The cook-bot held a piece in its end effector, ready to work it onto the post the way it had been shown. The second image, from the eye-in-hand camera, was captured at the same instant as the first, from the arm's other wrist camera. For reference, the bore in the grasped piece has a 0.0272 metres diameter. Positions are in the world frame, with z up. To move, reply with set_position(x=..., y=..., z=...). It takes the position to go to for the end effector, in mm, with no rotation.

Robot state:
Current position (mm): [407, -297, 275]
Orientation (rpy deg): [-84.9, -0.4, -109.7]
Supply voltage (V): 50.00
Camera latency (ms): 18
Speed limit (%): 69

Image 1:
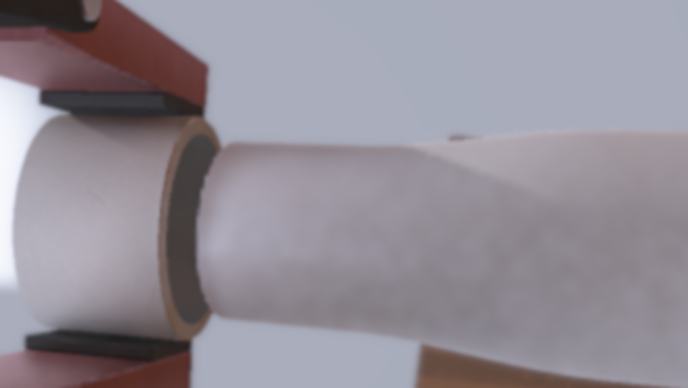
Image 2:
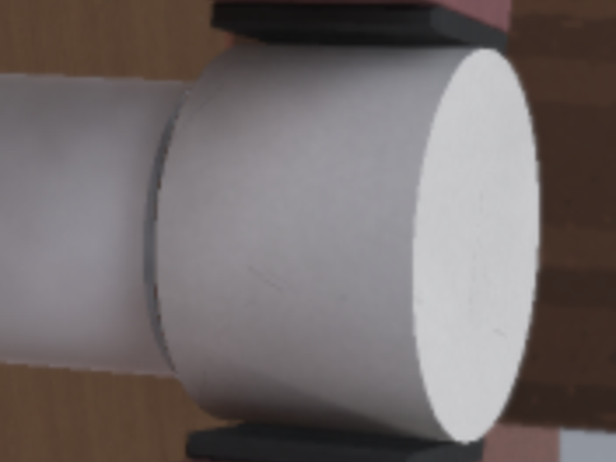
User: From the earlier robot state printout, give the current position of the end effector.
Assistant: [407, -297, 275]
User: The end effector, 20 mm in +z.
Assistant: set_position(x=407, y=-297, z=295)
